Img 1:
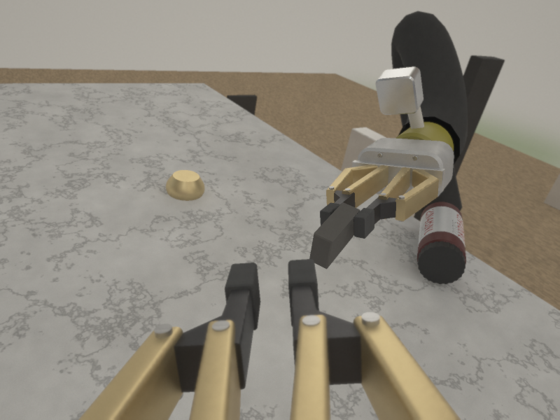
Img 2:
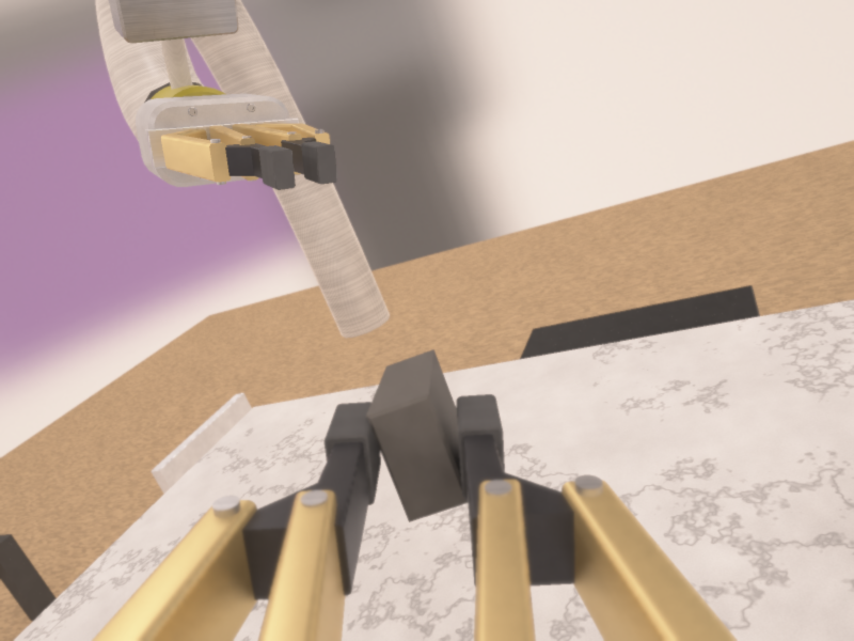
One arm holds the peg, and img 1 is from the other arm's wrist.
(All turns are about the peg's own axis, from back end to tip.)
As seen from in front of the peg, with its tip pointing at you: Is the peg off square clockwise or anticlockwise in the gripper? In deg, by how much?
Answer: clockwise, 16°
